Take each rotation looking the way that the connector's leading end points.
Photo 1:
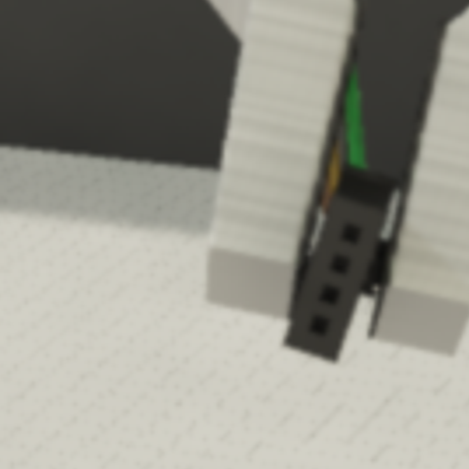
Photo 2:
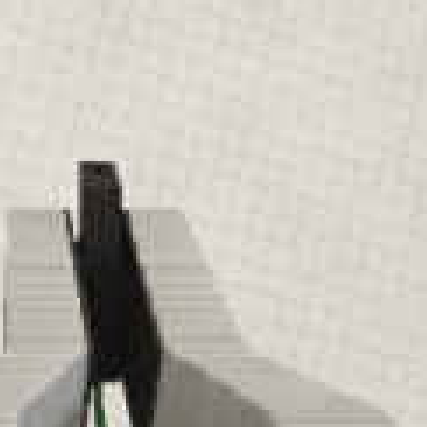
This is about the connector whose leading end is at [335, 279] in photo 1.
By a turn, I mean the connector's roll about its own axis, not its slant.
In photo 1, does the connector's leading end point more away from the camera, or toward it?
toward

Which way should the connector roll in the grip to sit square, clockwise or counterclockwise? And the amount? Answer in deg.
clockwise, 6°
